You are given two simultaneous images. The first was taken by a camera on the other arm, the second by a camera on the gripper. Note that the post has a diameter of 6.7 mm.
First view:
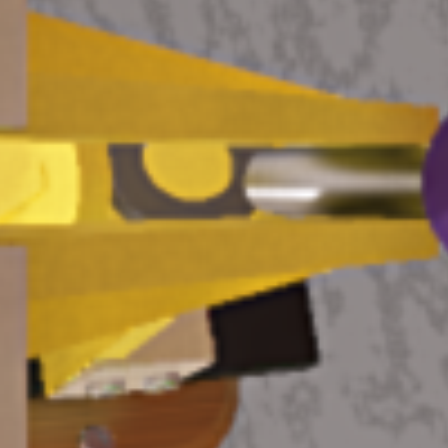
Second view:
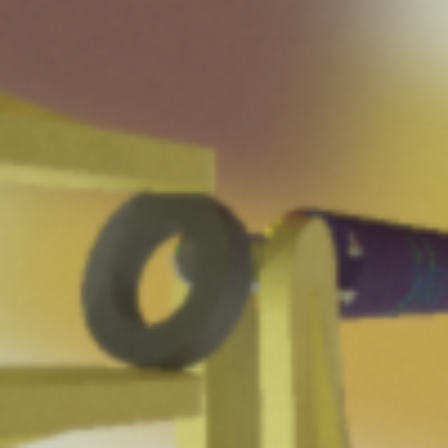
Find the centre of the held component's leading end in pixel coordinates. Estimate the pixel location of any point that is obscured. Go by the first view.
(192, 153)

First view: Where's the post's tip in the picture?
(271, 180)

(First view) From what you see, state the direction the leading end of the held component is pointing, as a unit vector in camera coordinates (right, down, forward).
[0.43, -0.30, -0.85]

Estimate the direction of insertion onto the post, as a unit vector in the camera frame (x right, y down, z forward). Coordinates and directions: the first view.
[0.66, 0.00, -0.75]

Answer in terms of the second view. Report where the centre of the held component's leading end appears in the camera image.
(179, 284)

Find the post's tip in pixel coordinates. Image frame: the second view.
(200, 259)

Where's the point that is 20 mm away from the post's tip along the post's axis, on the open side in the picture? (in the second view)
(121, 255)

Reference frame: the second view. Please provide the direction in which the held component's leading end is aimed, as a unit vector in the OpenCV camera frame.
[0.53, 0.30, 0.79]

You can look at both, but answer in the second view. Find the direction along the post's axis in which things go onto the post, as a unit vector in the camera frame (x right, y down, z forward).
[0.27, 0.05, 0.96]

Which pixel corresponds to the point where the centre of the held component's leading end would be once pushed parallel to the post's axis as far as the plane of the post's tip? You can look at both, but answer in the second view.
(224, 284)

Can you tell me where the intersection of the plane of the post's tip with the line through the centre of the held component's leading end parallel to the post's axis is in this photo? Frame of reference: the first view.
(249, 152)

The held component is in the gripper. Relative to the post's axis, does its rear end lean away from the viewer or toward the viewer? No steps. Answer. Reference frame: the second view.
away

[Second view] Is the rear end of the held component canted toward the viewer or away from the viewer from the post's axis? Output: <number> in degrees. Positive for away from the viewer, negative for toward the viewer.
+18

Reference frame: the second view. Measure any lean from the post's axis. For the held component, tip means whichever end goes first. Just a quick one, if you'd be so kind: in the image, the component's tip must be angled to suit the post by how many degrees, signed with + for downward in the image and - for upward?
-14°

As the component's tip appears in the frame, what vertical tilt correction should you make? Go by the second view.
Tip tilted up

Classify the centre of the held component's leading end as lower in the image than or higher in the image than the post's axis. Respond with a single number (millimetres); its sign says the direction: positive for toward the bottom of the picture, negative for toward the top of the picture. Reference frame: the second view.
+2.6

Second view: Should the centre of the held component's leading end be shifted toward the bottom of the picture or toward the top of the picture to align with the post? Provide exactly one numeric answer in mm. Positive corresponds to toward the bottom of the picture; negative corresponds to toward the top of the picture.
-2.6

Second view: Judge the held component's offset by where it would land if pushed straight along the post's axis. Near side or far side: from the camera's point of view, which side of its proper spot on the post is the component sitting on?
Near side

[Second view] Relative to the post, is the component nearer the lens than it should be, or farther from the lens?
Nearer
